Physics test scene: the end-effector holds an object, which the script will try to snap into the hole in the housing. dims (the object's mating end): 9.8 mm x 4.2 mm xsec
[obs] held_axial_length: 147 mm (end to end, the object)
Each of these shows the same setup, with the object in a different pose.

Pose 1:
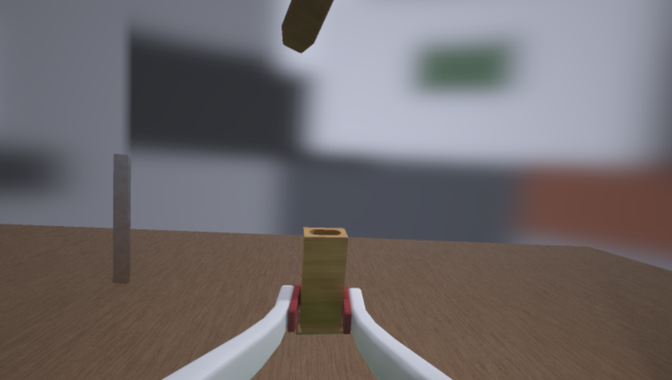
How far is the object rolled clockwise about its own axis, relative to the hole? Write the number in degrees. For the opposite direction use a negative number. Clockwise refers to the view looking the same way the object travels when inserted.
-7.3

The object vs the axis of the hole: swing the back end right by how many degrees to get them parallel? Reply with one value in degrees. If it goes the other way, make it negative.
-22.7

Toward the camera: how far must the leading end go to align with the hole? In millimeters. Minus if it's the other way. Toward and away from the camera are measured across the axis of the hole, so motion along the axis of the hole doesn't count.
-14.3

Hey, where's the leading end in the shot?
(292, 48)

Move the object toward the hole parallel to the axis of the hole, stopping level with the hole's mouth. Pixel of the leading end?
(285, 245)

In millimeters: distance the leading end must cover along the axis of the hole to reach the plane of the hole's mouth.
59.4 mm

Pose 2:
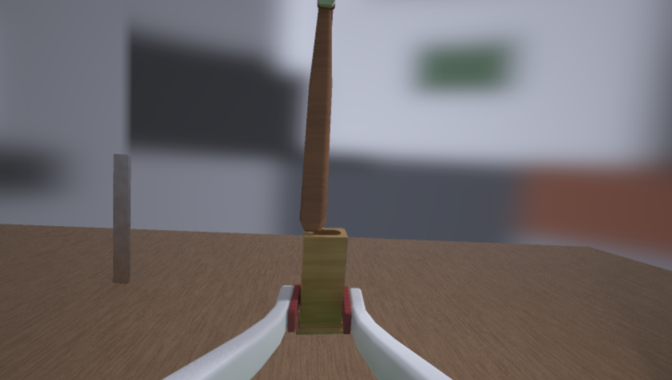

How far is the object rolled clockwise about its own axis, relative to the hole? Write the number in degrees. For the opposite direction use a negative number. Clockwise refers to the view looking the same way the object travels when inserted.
16.0

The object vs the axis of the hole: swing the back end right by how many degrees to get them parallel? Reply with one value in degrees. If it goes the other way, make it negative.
0.5

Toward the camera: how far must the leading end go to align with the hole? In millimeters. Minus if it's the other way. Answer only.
-2.8

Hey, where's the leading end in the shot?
(312, 231)

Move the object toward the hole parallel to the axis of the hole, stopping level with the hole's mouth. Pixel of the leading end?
(312, 234)

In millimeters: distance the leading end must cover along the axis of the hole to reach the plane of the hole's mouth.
1.2 mm
